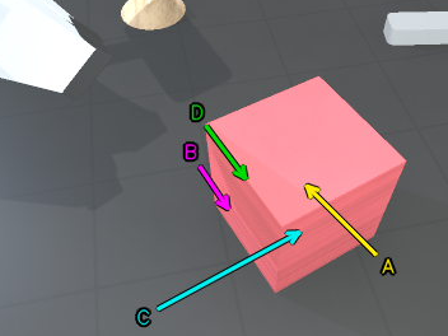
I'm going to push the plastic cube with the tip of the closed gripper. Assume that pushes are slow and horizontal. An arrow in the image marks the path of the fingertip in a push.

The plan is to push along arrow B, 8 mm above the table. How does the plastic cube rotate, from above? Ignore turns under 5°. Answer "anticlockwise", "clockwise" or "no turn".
anticlockwise
